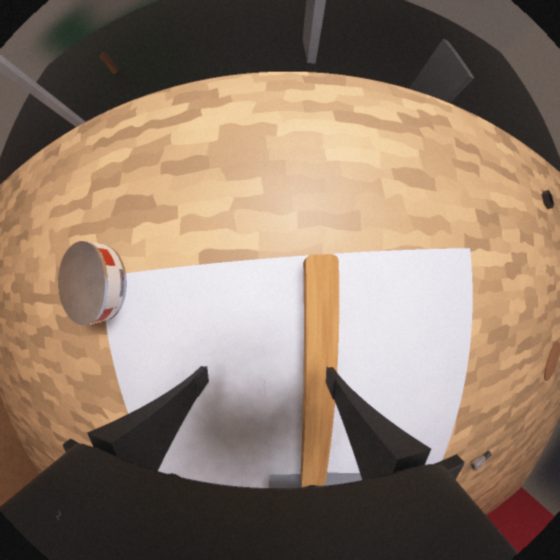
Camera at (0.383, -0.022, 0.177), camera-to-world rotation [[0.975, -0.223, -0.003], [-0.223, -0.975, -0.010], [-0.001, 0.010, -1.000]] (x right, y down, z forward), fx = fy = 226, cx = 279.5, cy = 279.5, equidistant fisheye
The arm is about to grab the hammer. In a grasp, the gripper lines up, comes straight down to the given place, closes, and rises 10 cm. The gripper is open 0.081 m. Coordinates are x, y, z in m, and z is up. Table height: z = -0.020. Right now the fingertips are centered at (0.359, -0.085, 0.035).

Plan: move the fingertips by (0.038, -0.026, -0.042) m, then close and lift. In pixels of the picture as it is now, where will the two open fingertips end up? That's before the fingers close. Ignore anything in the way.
(271, 373) and (361, 369)

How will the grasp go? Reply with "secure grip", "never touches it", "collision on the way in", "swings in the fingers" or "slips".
swings in the fingers
